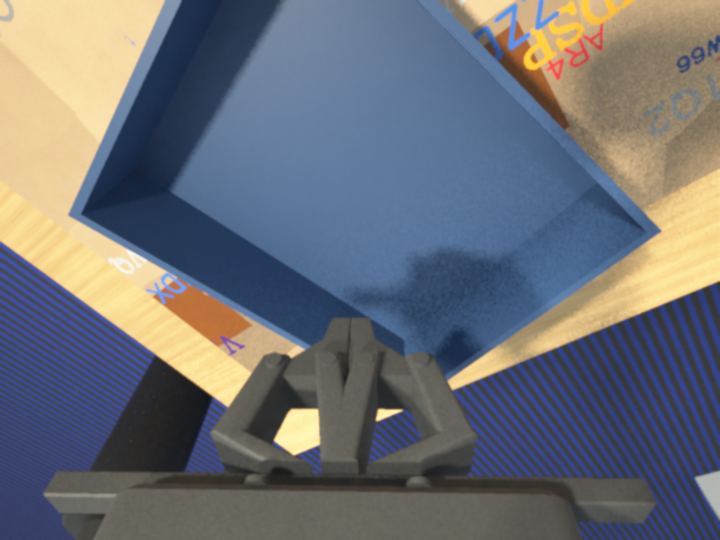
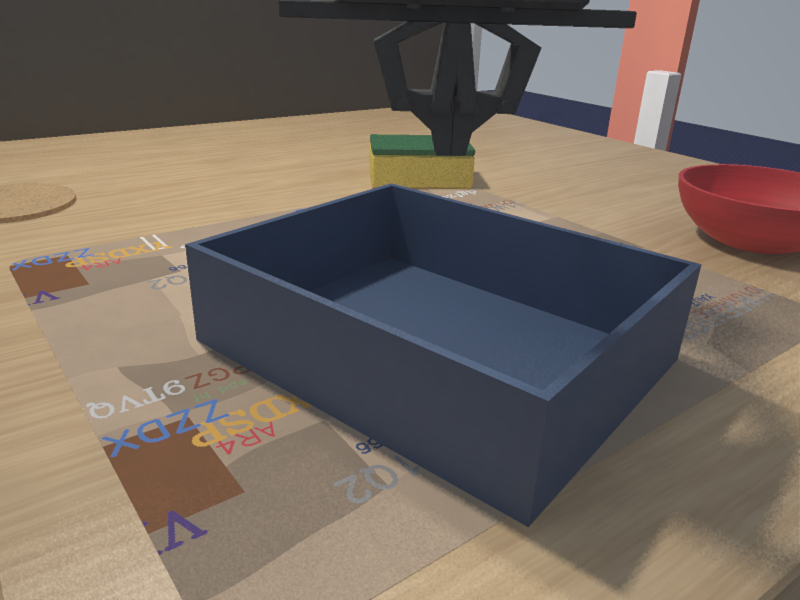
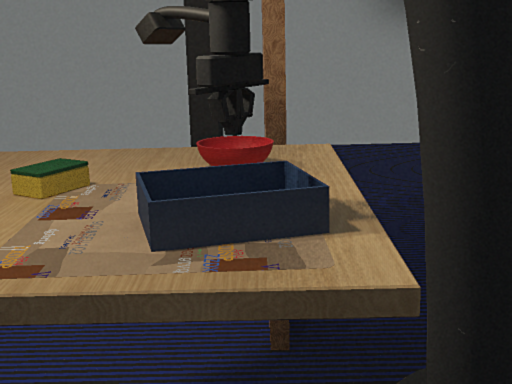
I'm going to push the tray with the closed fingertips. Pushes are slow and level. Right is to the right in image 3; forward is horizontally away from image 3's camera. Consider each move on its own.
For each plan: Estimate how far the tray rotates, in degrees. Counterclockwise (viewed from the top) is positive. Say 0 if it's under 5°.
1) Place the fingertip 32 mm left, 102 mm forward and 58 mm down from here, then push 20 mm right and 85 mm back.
0
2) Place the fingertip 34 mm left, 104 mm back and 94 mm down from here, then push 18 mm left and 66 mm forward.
-20
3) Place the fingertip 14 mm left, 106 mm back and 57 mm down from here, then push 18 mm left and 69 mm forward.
-13
